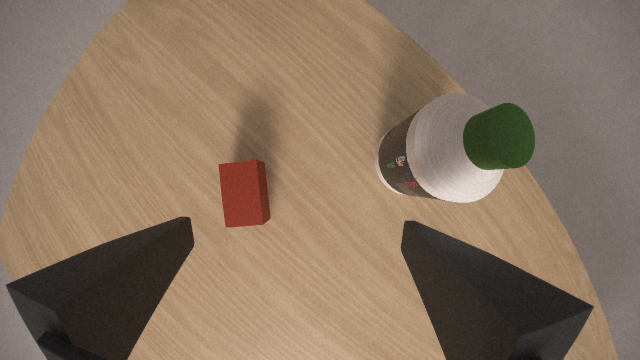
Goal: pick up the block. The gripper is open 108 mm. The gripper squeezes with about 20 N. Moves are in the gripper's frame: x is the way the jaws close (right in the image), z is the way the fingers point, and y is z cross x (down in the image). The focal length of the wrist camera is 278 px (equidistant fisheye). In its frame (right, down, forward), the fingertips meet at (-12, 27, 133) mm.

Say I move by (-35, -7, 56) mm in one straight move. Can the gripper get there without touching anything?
Yes.
